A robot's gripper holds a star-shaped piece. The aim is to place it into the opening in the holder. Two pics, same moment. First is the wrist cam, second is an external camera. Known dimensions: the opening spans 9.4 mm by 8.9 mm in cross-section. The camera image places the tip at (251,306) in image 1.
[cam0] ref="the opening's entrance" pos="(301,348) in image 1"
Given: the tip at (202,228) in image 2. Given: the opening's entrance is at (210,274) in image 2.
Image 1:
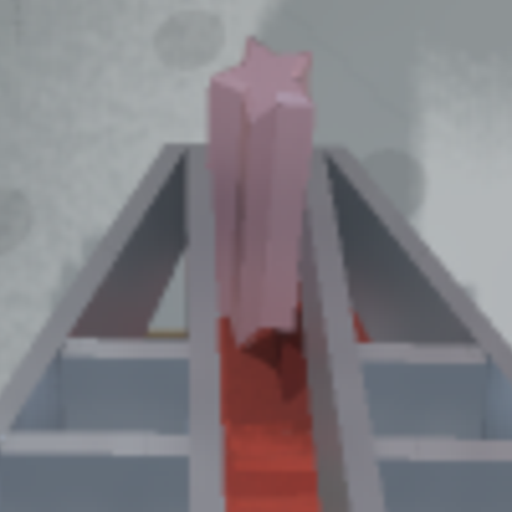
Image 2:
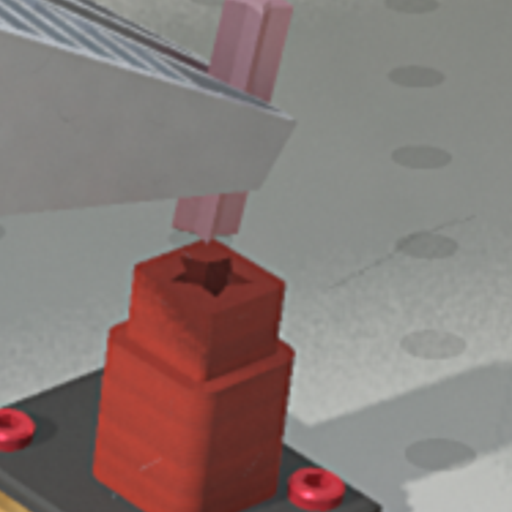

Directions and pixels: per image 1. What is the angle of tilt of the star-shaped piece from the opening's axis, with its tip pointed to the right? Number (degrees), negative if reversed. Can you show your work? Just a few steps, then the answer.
Tip at (251,306)
20 mm back along its center line: (261,158)
If it were straight, that would be at (237,170)
The difference has a component of 25.4 px to the right
At about 14.08 px/mm, that's 25.4 / 14.08 = 1.8 mm
Its back end leans asin(1.8 / 20) = 5° that way, so its tip points to the left
=> -5
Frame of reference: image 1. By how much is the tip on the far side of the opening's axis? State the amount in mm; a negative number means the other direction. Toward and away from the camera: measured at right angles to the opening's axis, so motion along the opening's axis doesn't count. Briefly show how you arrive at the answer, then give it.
Image 1: tip at (251,306), opening at (301,348)
Image 2: tip at (202,228), opening at (210,274)
Let g be the gap along the axis, d the offset away from image 1's camera, and s the offset to the right in image 1
s ≈ -3.7 mm
In image 1 it looks 3.3 mm out along the axis: 0.45 g + 0.89 d + 0.02 s = 3.3
In image 2 it looks 5.0 mm out along the axis: 0.87 g + 0.38 d - 0.32 s = 5.0
Solving: g = 3.5 mm, d = 2.0 mm
=> 2.0
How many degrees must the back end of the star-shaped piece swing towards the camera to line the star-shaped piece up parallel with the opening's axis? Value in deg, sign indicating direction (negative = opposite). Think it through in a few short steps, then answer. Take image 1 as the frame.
If it were straight, the star-shaped piece would be seen about 28° from end-on
It's seen about 31° from end-on
Its back end leans 31 - 28 = 3° further from the camera, so its tip points nearer to the camera
=> 3
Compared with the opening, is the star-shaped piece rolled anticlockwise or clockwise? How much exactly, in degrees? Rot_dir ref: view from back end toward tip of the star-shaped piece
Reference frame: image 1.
0 deg
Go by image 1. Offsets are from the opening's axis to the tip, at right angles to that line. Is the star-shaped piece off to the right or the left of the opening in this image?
The left
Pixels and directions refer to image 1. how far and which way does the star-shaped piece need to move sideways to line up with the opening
3.7 mm right
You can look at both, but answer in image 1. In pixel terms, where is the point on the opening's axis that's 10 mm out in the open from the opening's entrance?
(297,286)
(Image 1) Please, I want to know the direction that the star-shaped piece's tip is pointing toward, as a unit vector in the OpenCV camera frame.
[0.00, 0.72, 0.69]
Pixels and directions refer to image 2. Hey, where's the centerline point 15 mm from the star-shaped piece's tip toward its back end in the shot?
(230,112)
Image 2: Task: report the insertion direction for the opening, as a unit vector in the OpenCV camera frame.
[-0.14, 0.85, 0.50]
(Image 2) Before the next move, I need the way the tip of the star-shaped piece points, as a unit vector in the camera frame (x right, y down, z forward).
[-0.24, 0.82, 0.51]
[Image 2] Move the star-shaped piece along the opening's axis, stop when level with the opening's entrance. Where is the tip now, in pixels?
(199,255)
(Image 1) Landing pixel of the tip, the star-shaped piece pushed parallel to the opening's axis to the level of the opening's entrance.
(253,327)
